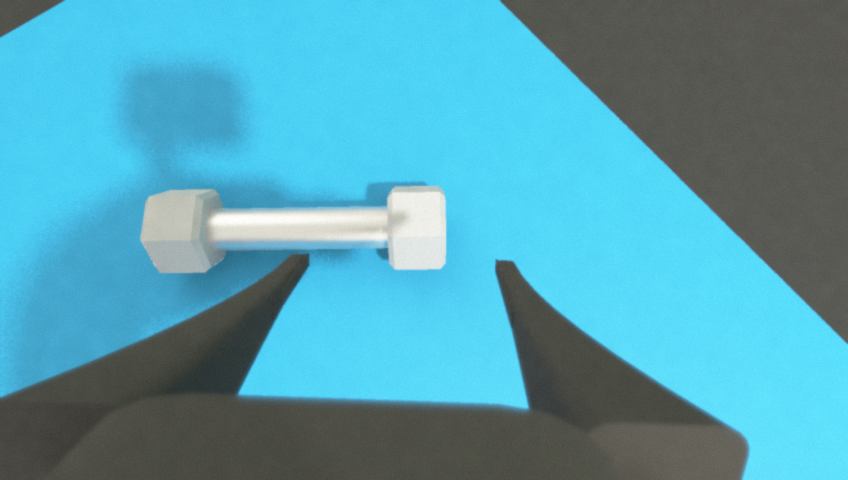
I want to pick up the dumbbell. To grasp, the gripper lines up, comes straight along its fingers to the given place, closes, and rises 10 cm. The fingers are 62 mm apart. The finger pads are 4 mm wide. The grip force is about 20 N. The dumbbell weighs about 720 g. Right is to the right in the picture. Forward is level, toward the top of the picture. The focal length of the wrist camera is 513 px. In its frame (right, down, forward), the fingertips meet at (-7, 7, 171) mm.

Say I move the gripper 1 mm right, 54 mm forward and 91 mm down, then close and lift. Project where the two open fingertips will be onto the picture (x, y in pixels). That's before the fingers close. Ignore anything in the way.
(355, 202) and (472, 205)

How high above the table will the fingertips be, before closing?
44 mm

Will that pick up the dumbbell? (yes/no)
no
